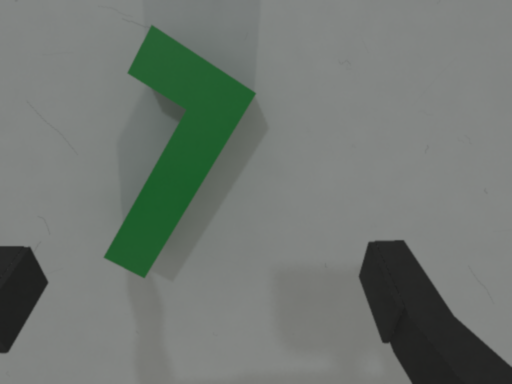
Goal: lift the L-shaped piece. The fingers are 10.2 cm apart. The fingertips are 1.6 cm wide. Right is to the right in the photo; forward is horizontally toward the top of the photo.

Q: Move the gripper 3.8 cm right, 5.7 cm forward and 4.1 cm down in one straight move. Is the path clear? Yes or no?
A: No

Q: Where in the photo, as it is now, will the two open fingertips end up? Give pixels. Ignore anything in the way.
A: (175, 80) and (433, 81)

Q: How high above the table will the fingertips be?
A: 2.2 cm

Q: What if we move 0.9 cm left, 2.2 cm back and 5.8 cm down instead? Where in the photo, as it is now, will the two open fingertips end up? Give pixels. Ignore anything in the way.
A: (96, 249) and (301, 245)
